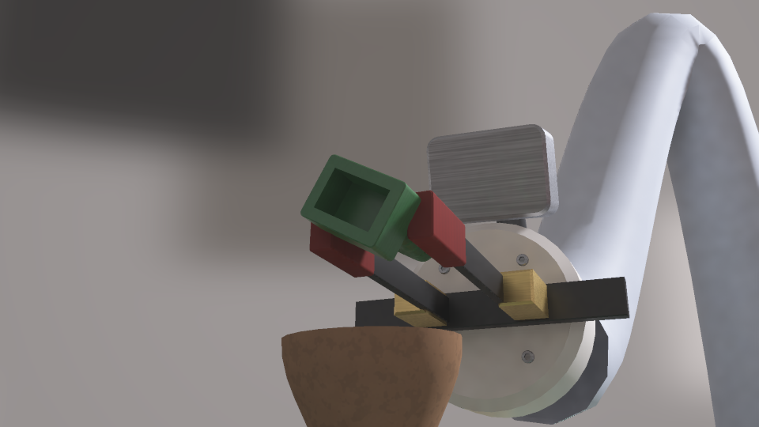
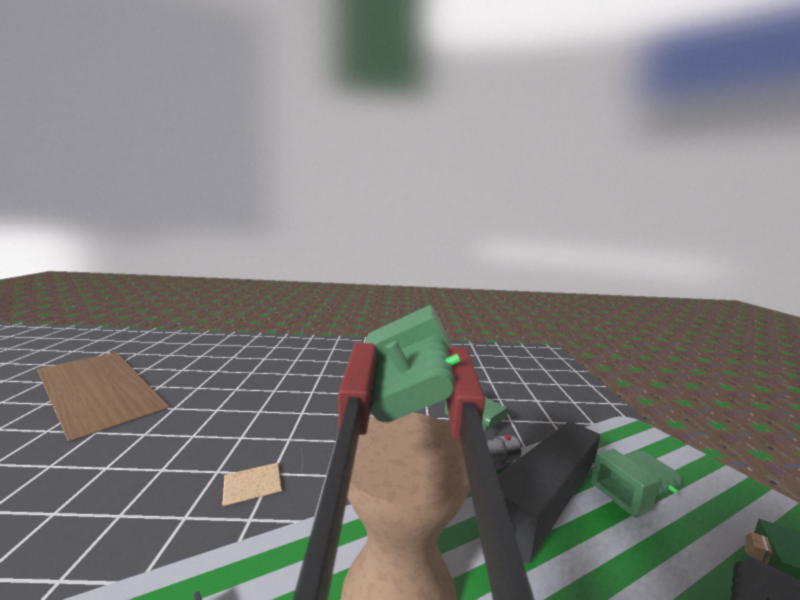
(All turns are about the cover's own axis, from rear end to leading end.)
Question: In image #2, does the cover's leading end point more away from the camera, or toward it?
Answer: away

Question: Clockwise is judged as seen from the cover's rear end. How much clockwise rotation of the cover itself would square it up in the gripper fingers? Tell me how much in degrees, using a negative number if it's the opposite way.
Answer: 29.3

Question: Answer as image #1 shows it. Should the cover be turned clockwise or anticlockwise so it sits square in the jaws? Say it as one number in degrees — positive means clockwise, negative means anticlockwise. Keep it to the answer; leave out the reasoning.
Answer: -29.3

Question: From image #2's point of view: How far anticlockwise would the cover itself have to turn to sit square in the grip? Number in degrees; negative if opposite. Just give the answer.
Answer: -29.3

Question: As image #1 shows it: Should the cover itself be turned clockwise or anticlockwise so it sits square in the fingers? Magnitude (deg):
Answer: 29.3° anticlockwise
